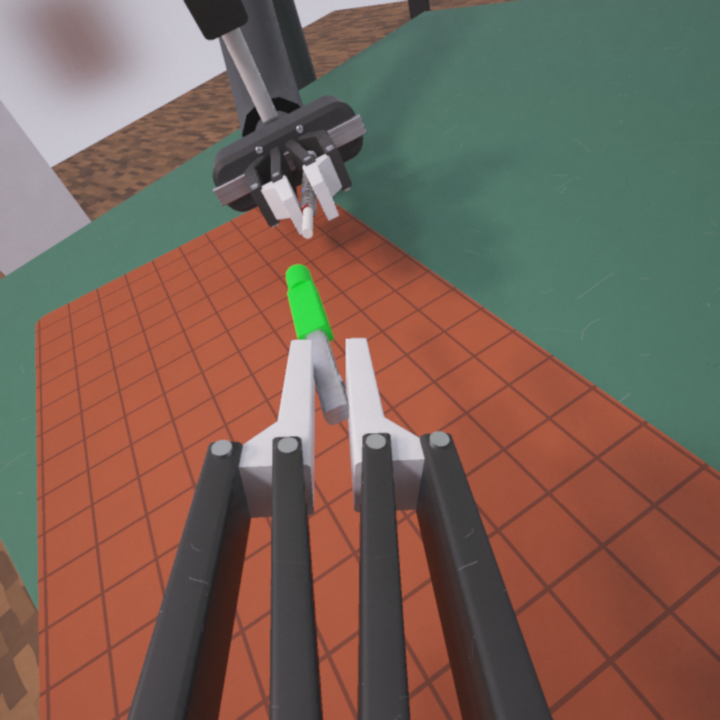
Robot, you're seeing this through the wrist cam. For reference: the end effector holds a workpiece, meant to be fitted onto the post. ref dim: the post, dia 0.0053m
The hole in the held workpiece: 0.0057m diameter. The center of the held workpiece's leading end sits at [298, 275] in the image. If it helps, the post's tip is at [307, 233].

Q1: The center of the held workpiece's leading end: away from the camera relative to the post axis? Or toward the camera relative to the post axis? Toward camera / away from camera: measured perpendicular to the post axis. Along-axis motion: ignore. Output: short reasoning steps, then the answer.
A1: Leading end at [298, 275], post at [307, 233]
Gap along the axis ≈ 42.0 mm
Pushed straight on, it lands at [300, 235]
Its miss has a component of 2.9 px away from the camera
Scale that way ≈ 1.86 px/mm
Offset = 2.9 / 1.86 = 1.6 mm
So: away
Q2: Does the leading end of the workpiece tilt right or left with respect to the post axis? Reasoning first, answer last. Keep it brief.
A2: Leading end at [298, 275]
50 mm back along its center line: [315, 335]
If it were straight, that would be at [293, 343]
The difference has a component of 21.5 px right
At about 2.83 px/mm, that's 21.5 / 2.83 = 7.6 mm
Its tail end leans asin(7.6 / 50) = 9° that way, so its leading end points left
So: left
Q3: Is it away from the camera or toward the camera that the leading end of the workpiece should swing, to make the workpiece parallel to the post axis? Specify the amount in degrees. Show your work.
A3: Leading end at [298, 275]
50 mm back along its center line: [315, 335]
If it were straight, that would be at [293, 343]
The difference has a component of 7.6 px toward the camera
At about 2.27 px/mm, that's 7.6 / 2.27 = 3.3 mm
Its tail end leans asin(3.3 / 50) = 4° that way, so its leading end points away from the camera
So: toward, 4°
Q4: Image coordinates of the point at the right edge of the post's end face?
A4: [312, 233]
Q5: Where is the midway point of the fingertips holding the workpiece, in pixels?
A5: [329, 365]
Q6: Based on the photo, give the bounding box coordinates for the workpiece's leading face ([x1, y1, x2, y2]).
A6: [285, 264, 310, 286]
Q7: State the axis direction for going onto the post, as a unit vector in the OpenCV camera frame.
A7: [-0.07, -0.63, 0.78]
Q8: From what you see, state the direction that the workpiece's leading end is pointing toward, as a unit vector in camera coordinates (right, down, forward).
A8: [-0.23, -0.57, 0.79]
